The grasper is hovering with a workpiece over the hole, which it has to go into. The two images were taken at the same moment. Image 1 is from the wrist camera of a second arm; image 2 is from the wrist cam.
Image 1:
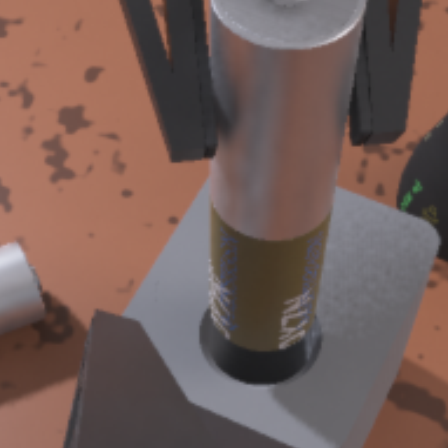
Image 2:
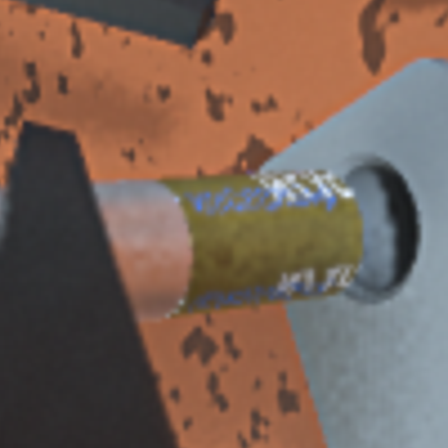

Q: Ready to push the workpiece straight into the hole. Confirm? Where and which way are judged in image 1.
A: Yes. It's lined up and straight, so push it straight in.
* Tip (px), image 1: (262, 307)
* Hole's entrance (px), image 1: (260, 334)
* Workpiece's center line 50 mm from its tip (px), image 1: (280, 87)
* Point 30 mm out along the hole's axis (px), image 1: (269, 229)
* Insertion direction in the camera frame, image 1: [-0.01, 0.43, 0.90]
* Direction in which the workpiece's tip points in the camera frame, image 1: [-0.01, 0.43, 0.90]
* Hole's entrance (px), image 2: (365, 229)
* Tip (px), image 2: (321, 233)
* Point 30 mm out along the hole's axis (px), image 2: (205, 244)
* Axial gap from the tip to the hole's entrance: 8.9 mm
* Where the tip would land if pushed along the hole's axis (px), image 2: (364, 229)
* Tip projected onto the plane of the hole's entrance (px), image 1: (260, 334)
